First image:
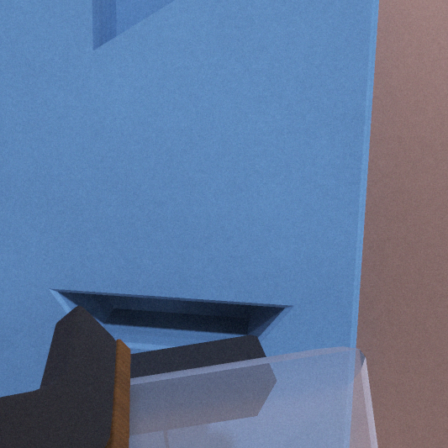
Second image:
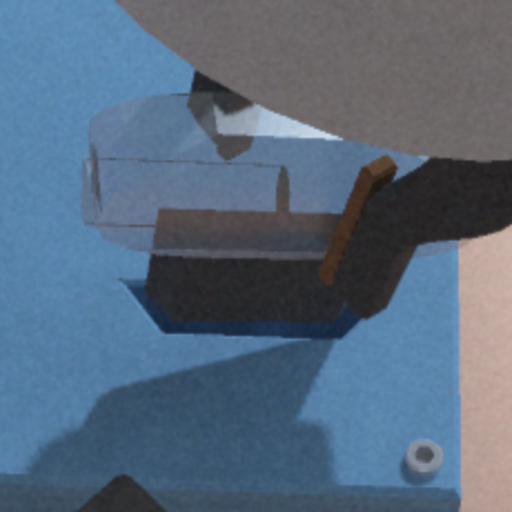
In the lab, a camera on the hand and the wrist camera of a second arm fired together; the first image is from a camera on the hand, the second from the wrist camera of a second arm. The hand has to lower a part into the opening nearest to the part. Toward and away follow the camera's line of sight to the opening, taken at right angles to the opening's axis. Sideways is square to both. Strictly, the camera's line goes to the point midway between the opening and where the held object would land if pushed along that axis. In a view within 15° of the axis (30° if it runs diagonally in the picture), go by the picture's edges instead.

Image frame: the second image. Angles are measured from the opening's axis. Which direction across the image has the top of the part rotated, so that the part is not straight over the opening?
Right
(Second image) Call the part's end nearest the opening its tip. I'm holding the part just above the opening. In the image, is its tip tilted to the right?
No
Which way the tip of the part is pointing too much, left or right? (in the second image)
It points too much to the left.
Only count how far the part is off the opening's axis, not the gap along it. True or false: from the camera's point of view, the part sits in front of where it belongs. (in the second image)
True
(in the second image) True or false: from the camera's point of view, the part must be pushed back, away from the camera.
True
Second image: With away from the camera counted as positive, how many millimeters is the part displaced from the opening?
-4.1 mm
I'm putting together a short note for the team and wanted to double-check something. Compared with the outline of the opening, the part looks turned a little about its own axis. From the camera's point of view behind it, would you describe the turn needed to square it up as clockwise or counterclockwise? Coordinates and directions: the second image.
Clockwise
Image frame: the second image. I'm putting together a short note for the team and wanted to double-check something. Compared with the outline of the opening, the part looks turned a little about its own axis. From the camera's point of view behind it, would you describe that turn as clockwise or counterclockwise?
Counterclockwise
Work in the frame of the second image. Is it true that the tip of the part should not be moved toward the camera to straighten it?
Yes
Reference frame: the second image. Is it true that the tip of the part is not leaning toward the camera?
No
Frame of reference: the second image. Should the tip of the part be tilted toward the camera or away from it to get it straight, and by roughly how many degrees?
Away from the camera, 3.0°
